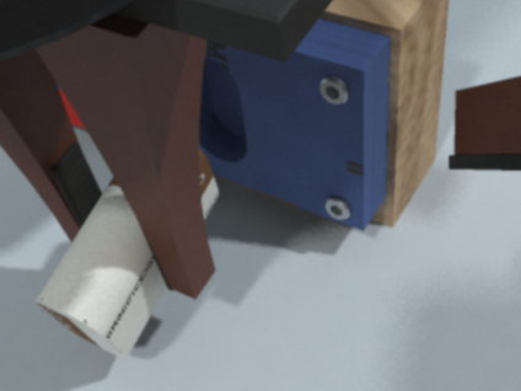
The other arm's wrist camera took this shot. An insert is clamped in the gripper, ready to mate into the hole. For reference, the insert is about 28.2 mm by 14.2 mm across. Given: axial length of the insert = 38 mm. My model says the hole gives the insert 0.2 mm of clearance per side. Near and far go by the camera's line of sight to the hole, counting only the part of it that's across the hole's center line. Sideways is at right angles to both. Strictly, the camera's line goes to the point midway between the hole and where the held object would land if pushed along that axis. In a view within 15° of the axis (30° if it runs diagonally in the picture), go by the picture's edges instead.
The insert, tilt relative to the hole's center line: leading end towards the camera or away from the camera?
towards
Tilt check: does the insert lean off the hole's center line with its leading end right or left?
left
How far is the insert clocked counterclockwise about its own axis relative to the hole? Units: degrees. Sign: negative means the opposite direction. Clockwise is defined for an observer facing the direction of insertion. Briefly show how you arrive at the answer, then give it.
Across its leading end, its midline runs from (151, 150) to (213, 176)
Matched to the hole, that would run from (153, 153) to (212, 173)
So it's rolled about 10° clockwise
Final answer: -10
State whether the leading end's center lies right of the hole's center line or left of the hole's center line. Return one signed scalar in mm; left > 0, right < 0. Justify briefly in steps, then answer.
Leading end at (182, 163), hole at (214, 111)
Gap along the axis ≈ 16.0 mm
Pushed straight in, it lands at (225, 115)
Its miss has a component of 11.2 px right
Scale that way ≈ 4.76 px/mm
Offset = 11.2 / 4.76 = 2.4 mm
Final answer: -2.4
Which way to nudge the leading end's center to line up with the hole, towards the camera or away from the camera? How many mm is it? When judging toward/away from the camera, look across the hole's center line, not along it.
away, 1.5 mm
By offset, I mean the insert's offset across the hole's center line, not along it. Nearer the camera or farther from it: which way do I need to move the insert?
Farther from it.
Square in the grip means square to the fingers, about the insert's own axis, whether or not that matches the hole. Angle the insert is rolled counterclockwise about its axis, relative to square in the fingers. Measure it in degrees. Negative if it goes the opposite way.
-10
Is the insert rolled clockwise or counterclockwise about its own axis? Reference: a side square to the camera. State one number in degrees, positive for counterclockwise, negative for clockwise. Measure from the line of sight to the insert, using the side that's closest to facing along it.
22
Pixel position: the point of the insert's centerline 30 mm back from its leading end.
(104, 294)
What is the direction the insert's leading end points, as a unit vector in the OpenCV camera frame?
[0.44, -0.83, 0.35]
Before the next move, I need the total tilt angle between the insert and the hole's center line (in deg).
18 degrees
